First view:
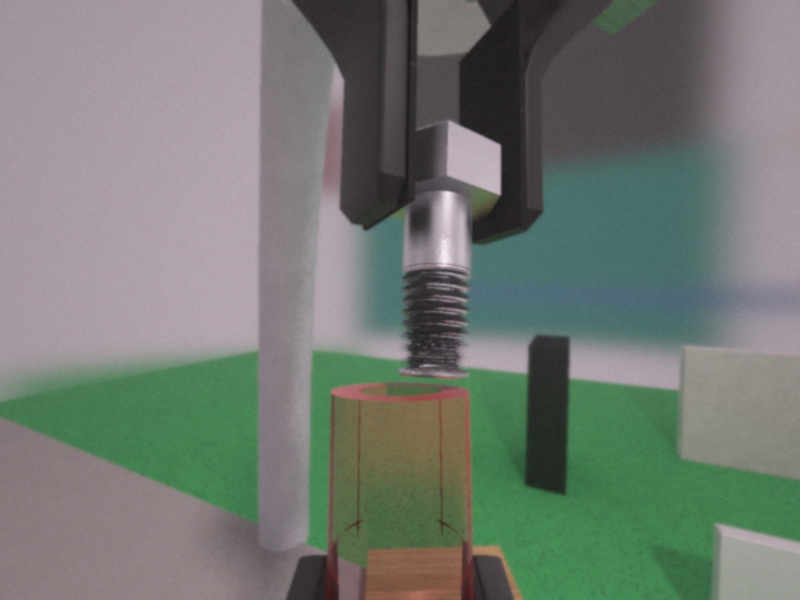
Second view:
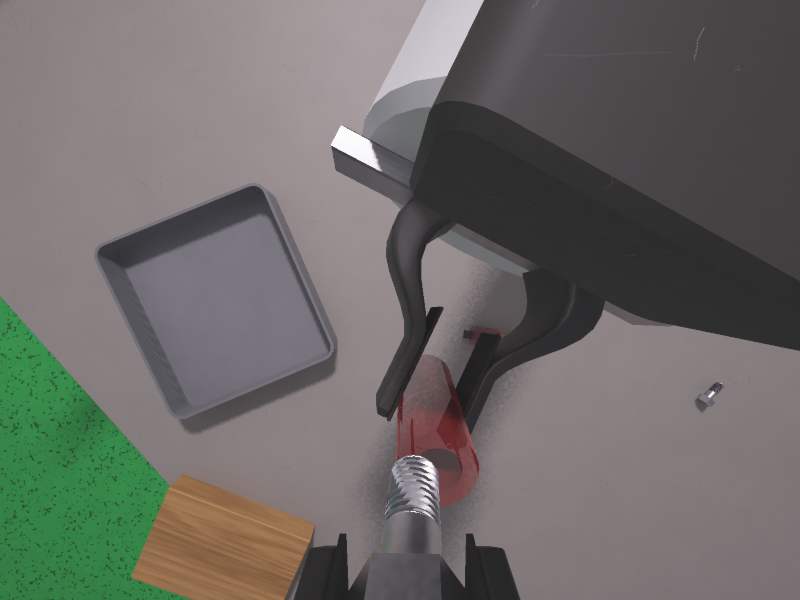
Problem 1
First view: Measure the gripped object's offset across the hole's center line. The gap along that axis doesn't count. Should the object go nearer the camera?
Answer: Yes

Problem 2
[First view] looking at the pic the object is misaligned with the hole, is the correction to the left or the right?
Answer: to the left

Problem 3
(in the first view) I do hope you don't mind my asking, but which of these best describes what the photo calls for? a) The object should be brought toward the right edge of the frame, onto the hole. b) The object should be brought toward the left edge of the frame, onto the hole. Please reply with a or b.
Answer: b

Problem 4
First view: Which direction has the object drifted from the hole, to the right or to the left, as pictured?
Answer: It has drifted to the right.

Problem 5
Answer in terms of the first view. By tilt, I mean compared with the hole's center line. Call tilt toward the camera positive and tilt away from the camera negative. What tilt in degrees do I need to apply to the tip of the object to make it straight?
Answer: -2°

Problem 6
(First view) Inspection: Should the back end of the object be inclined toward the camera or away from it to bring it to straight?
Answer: The back end should be inclined 2° toward the camera.

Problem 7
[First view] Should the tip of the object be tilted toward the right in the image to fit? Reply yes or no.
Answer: yes

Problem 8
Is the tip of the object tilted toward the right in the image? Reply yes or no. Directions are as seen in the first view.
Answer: no

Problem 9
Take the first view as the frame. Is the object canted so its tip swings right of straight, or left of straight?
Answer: Left
